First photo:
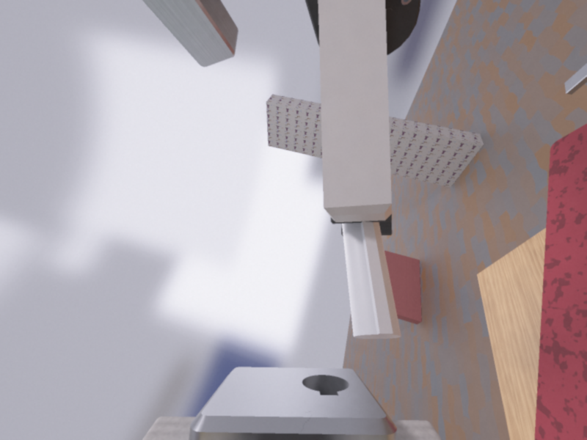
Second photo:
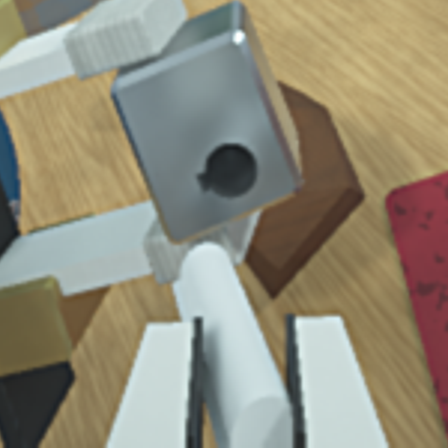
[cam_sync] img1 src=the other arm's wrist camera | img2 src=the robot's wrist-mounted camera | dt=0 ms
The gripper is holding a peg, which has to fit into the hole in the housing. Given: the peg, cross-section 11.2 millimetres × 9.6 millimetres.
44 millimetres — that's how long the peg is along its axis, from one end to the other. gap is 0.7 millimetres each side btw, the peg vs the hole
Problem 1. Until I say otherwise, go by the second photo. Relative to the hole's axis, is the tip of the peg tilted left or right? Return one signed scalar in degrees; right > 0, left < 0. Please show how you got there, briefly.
Tip at [205, 271]
30 mm back along its center line: [241, 371]
If it were straight, that would be at [194, 395]
The difference has a component of 45.7 px right
At about 6.57 px/mm, that's 45.7 / 6.57 = 7.0 mm
Its back end leans asin(7.0 / 30) = 13° that way, so its tip points left
Final answer: -13
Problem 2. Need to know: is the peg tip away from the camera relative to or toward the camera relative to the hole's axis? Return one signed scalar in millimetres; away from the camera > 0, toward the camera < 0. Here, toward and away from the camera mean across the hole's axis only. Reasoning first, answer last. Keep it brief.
The second photo: tip at [205, 271], hole at [231, 170]
The first photo: tip at [376, 336], hole at [325, 382]
Let g be the gap along the axis, d the offset away from the second photo's camera, and s the offset to the right in the second photo
s ≈ -3.5 mm
In the second photo it looks 16.7 mm out along the axis: 0.44 g + 0.9 d + 0.02 s = 16.7
In the first photo it looks 8.6 mm out along the axis: 0.95 g - 0.1 d + 0.29 s = 8.6
Solving: g = 11.5 mm, d = 13.0 mm
Final answer: +13.0
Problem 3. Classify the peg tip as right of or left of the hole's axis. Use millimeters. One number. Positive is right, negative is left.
-3.5
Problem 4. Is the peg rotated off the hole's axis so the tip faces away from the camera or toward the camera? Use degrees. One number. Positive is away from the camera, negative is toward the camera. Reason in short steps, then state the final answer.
Tip at [205, 271]
30 mm back along its center line: [241, 371]
If it were straight, that would be at [194, 395]
The difference has a component of 22.7 px toward the camera
At about 6.88 px/mm, that's 22.7 / 6.88 = 3.3 mm
Its back end leans asin(3.3 / 30) = 6° that way, so its tip points away from the camera
Final answer: +6
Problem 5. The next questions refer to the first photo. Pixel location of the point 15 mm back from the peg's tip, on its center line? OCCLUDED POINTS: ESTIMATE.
[366, 269]
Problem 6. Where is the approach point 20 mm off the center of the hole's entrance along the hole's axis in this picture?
[323, 293]
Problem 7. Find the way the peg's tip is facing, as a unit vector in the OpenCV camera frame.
[-0.02, 0.86, -0.52]
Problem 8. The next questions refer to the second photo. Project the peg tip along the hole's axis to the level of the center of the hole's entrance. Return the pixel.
[208, 235]
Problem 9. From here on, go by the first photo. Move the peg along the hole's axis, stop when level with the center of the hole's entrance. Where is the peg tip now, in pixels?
[381, 400]
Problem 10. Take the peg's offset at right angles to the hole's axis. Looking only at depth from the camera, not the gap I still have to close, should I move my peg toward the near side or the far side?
Toward the far side.
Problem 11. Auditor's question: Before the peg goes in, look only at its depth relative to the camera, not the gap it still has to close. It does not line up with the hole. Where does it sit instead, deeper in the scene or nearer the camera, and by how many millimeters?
Nearer the camera, 6.7 mm
